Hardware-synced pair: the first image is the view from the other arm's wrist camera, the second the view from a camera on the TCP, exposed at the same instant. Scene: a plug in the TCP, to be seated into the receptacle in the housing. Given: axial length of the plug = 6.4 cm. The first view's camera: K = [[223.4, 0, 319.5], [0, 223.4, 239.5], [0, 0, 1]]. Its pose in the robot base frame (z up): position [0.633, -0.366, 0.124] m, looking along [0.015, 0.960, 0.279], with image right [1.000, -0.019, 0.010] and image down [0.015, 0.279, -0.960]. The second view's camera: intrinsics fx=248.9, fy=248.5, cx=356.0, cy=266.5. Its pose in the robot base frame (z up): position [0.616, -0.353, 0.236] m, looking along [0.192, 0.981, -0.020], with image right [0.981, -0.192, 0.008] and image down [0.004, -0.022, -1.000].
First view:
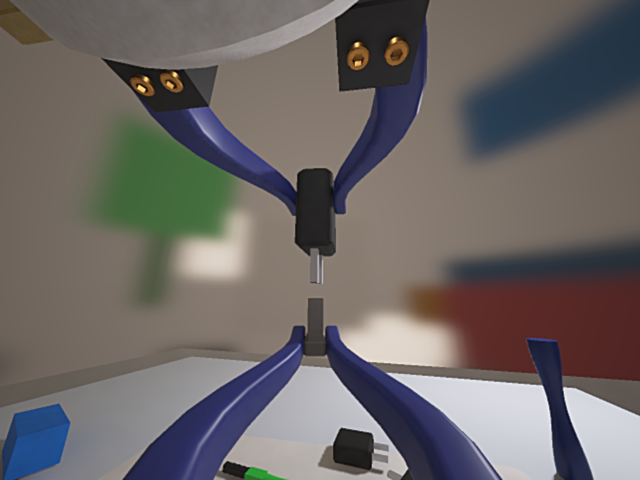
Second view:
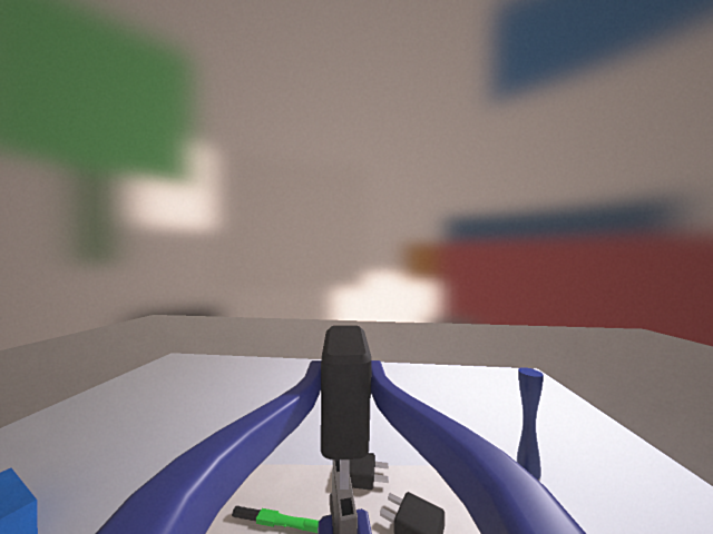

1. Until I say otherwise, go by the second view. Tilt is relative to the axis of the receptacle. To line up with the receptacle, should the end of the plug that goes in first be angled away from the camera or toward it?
toward

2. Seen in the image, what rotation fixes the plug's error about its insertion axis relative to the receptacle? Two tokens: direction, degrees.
anticlockwise 7.6

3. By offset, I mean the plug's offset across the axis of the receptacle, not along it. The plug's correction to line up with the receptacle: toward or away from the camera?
Toward

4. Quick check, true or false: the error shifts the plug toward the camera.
False
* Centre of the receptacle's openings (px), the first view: (315, 297)
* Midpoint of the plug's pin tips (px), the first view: (316, 283)
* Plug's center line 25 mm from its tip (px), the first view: (317, 242)
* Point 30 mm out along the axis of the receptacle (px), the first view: (316, 246)
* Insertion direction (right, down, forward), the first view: [-0.01, 0.97, -0.25]
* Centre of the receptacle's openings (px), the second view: (343, 484)
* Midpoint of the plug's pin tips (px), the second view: (343, 462)
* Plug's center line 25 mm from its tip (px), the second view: (344, 415)
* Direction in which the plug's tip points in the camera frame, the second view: [-0.02, 1.00, 0.08]
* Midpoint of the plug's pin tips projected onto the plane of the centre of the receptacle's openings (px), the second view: (343, 478)
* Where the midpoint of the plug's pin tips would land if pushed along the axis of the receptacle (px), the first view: (316, 297)
